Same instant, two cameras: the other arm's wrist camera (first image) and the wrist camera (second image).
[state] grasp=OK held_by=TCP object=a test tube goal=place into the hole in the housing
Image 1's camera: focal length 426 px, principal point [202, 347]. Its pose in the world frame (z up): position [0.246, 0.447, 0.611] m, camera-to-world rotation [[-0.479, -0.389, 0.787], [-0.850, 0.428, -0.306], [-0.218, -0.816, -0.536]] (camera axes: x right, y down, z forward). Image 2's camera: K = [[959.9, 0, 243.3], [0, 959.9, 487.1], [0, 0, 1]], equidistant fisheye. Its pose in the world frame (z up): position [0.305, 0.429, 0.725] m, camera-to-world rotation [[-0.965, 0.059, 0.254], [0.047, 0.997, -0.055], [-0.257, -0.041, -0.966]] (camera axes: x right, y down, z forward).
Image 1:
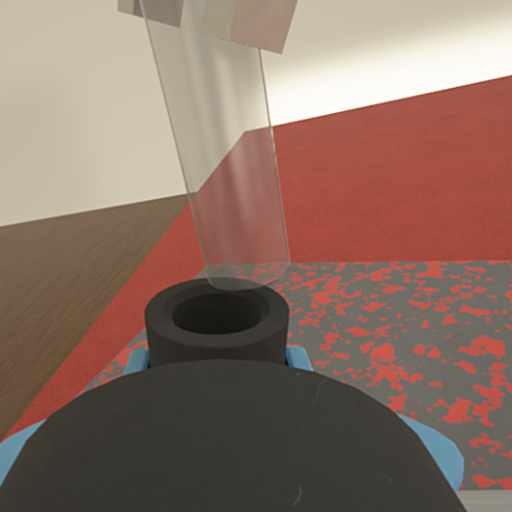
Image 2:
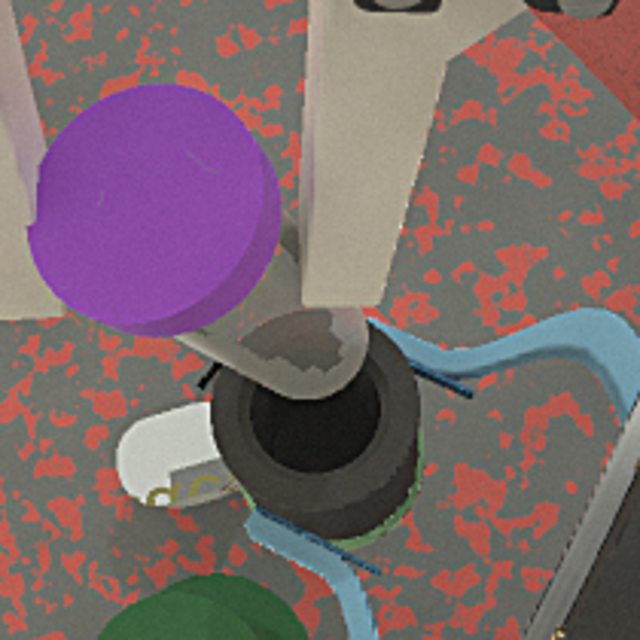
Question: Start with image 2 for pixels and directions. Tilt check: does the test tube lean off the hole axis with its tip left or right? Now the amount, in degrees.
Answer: 9 degrees right
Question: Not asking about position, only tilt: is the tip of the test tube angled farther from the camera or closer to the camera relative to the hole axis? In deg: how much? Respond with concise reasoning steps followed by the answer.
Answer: Tip at [308, 339]
50 mm back along its center line: [218, 264]
If it were straight, that would be at [267, 200]
The difference has a component of 42.5 px closer to the camera
At about 7.04 px/mm, that's 42.5 / 7.04 = 6.0 mm
Its rear end leans asin(6.0 / 50) = 7° that way, so its tip points farther from the camera
So: 7 degrees farther
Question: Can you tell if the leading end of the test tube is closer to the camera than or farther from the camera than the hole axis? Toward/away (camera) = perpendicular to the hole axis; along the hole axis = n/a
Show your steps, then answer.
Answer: Image 2: tip at [308, 339], hole at [313, 406]
Image 1: tip at [249, 274], hole at [216, 306]
Let g be the gap along the axis, d the offset away from image 2's camera, and s the offset to the right in image 2
s ≈ 2.5 mm
In image 2 it looks 11.2 mm out along the axis: 0.3 g + 0.95 d - 0.02 s = 11.2
In image 1 it looks 8.1 mm out along the axis: 0.88 g + 0.33 d - 0.34 s = 8.1
Solving: g = 6.5 mm, d = 9.8 mm
So: farther
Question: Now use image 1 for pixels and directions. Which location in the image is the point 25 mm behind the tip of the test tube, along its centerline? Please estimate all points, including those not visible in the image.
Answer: [230, 175]
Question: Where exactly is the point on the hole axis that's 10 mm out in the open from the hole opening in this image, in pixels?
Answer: [215, 270]
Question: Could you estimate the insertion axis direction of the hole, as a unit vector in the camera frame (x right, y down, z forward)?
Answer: [0.03, 0.83, 0.56]
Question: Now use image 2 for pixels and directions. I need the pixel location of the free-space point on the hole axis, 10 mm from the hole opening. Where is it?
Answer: [308, 389]
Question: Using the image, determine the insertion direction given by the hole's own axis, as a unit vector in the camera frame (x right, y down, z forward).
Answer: [0.16, 0.20, 0.97]
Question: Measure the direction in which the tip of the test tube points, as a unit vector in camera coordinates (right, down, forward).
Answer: [0.28, 0.04, 0.96]
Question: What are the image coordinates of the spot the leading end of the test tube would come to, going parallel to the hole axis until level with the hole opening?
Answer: [312, 352]
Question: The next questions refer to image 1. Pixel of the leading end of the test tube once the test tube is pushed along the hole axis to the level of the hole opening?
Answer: [248, 296]
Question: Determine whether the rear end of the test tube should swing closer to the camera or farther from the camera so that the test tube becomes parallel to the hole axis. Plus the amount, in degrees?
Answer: 1 degree closer
